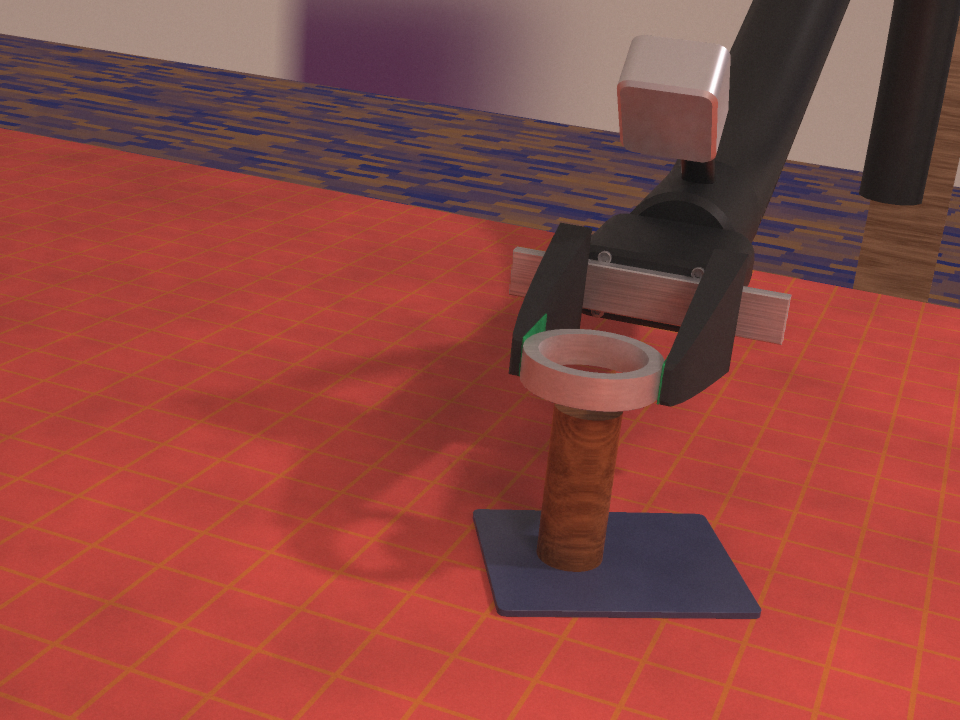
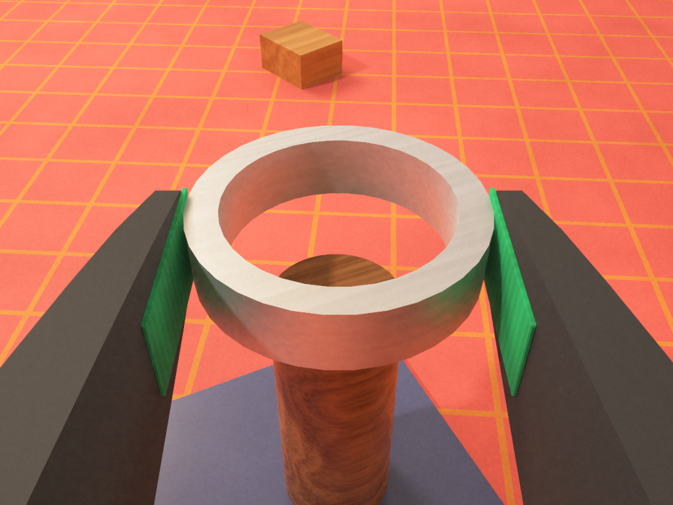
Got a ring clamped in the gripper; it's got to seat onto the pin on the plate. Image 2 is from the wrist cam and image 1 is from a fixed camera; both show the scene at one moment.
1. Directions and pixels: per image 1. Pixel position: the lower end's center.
(589, 384)
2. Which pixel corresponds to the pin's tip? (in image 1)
(588, 406)
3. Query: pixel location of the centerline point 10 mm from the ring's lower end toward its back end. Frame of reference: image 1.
(593, 353)
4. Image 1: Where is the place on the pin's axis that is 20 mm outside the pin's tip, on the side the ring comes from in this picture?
(596, 344)
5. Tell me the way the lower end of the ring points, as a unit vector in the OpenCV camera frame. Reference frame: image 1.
[-0.09, 0.93, 0.35]
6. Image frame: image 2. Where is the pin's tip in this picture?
(335, 298)
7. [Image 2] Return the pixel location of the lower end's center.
(338, 258)
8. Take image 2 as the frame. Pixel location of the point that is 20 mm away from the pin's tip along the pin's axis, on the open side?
(335, 193)
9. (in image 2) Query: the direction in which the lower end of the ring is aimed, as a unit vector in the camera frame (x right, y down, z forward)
[0.00, 0.75, 0.66]
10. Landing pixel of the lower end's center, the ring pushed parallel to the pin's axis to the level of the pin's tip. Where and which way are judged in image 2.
(338, 294)
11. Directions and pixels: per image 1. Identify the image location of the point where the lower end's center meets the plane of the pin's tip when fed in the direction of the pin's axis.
(586, 407)
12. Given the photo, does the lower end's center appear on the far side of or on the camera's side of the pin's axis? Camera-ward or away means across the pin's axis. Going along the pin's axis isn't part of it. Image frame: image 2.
Far side
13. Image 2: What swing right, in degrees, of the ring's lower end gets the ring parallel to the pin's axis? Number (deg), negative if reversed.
0
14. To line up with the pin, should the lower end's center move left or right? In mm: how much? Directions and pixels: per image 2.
0.4 mm left
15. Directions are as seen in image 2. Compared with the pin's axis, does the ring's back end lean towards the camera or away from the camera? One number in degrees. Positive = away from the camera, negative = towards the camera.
0
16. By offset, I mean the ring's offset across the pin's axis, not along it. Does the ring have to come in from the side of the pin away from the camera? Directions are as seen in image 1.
No
